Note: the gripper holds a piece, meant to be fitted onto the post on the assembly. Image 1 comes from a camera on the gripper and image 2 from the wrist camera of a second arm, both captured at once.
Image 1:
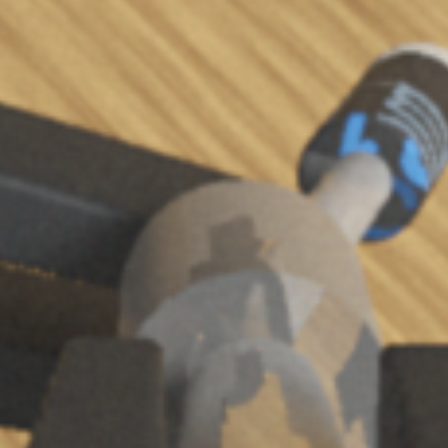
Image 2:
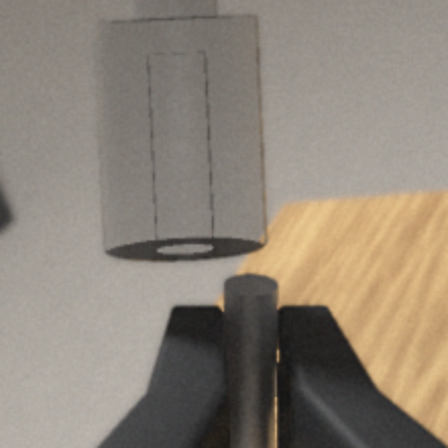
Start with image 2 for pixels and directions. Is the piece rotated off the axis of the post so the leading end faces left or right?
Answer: Right
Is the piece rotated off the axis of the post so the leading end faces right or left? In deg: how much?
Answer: Right, 3°
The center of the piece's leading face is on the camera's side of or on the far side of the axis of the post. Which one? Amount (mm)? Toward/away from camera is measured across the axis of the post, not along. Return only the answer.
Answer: Far side, 0.5 mm
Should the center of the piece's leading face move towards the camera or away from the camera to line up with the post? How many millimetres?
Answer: Towards, 0.5 mm
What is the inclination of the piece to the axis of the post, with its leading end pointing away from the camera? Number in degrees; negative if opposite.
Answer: -13
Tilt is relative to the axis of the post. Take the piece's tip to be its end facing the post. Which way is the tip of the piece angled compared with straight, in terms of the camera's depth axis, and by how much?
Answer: Toward the camera, 13°
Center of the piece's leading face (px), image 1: (242, 297)
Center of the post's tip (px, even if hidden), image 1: (225, 369)
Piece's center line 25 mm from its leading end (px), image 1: (256, 415)
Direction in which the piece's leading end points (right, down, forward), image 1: [0.02, -0.15, 0.99]
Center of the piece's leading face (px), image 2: (185, 249)
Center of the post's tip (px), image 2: (250, 284)
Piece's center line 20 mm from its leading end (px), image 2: (176, 50)
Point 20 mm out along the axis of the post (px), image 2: (253, 93)
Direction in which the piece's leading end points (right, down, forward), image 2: [0.05, 1.00, 0.06]
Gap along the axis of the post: 3.6 mm
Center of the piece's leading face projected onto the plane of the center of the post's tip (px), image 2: (185, 281)
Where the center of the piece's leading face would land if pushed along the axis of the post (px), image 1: (253, 284)
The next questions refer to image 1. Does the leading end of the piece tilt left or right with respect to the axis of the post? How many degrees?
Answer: Left, 14°
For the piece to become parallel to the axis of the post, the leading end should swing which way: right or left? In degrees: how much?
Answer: Right, 14°
